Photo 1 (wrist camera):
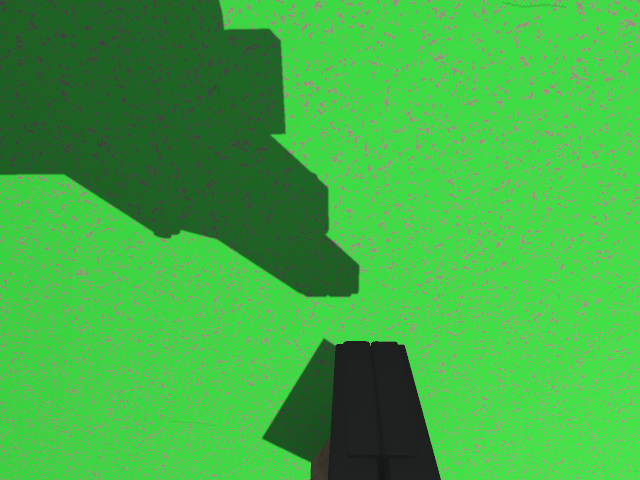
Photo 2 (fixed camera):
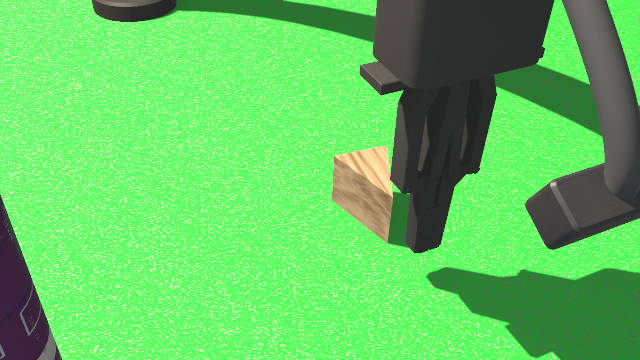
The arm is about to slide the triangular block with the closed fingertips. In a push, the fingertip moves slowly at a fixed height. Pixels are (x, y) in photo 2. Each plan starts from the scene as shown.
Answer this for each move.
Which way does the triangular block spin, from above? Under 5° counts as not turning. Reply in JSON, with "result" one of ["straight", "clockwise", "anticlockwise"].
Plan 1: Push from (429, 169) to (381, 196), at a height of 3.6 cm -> {"result": "clockwise"}
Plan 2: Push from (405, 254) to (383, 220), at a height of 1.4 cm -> {"result": "straight"}
